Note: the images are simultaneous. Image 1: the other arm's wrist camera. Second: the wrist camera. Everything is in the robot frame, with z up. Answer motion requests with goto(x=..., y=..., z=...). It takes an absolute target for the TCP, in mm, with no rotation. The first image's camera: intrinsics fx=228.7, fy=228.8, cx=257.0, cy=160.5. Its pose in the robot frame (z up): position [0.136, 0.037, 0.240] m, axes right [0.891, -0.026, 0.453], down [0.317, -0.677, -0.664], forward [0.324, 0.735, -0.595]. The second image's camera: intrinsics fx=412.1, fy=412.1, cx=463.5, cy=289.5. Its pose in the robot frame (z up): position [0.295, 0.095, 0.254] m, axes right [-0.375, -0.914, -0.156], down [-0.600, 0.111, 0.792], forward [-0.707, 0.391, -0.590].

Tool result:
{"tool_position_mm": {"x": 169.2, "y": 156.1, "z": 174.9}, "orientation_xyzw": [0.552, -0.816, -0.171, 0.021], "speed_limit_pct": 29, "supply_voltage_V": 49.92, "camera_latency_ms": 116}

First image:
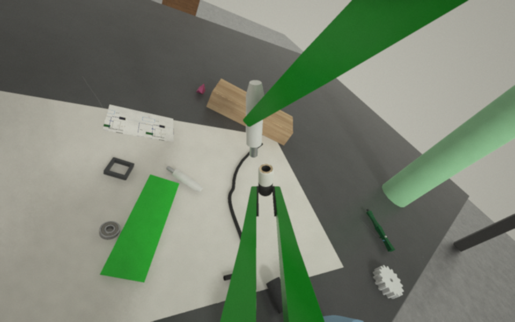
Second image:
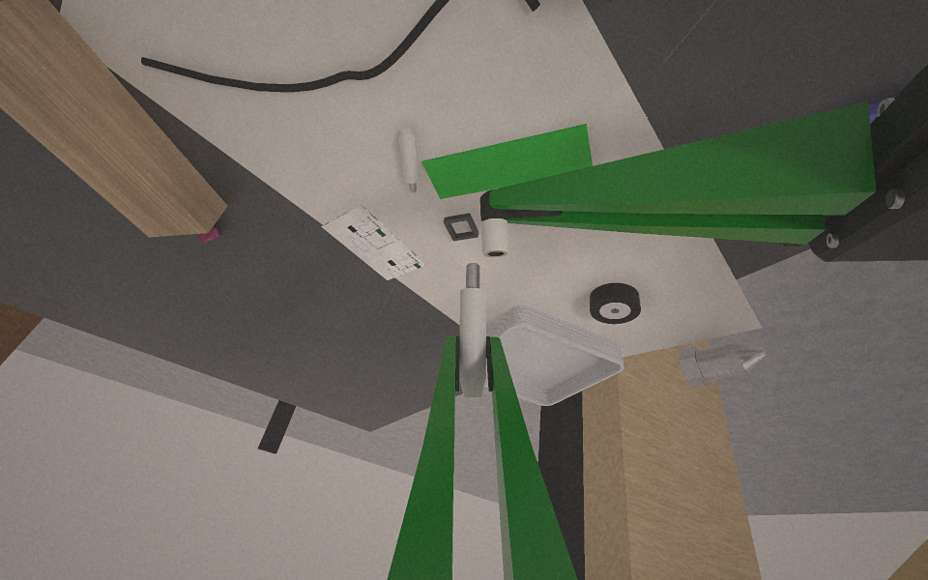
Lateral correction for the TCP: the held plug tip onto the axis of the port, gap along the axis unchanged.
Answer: goto(x=176.3, y=143.7, z=178.5)
